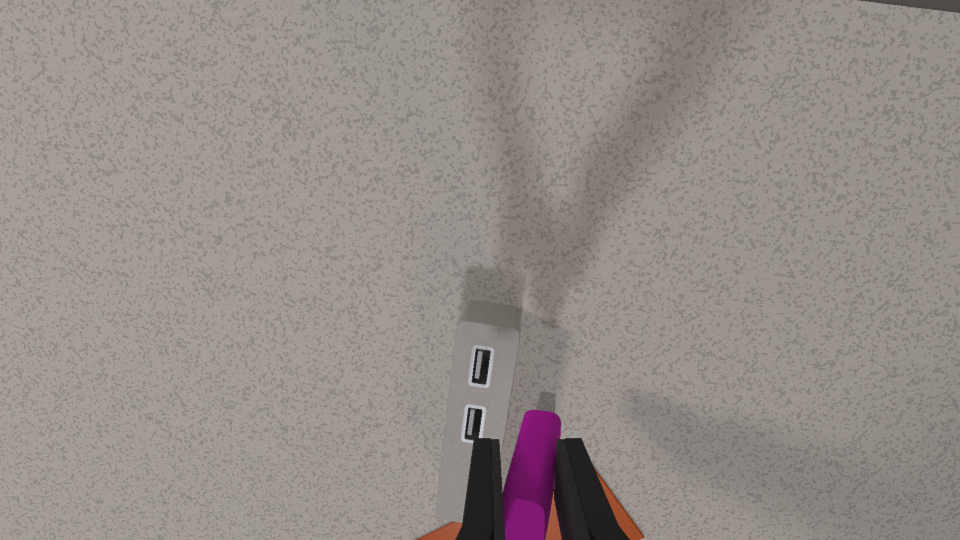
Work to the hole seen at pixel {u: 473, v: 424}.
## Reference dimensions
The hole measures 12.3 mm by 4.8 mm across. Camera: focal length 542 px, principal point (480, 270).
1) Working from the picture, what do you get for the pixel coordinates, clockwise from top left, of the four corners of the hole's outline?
(468, 407), (482, 409), (478, 441), (464, 438)
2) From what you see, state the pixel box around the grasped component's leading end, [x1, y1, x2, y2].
[539, 390, 555, 426]
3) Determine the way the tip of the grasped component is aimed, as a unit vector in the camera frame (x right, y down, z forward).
[0.24, -0.36, 0.90]
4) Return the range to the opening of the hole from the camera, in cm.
18.5 cm
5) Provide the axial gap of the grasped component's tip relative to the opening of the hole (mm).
11
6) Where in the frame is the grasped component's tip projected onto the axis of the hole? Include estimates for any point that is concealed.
(469, 445)
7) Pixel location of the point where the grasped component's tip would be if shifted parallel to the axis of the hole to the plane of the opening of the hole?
(546, 389)
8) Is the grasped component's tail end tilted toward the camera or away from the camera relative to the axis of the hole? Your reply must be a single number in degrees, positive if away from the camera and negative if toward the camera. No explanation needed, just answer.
4
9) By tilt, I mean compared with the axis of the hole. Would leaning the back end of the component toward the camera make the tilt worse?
No
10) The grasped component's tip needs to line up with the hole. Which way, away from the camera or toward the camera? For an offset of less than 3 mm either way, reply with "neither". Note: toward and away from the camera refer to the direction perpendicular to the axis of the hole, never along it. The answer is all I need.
away
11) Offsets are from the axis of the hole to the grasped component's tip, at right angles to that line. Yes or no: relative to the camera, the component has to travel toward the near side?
No
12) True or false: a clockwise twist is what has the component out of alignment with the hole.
False
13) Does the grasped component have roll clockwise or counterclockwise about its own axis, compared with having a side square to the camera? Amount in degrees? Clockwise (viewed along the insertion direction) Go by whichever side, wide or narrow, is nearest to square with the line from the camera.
8° counterclockwise
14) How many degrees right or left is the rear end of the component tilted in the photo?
8° left.
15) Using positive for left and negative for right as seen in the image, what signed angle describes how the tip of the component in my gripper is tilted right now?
-8°
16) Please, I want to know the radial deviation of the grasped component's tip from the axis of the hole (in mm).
27
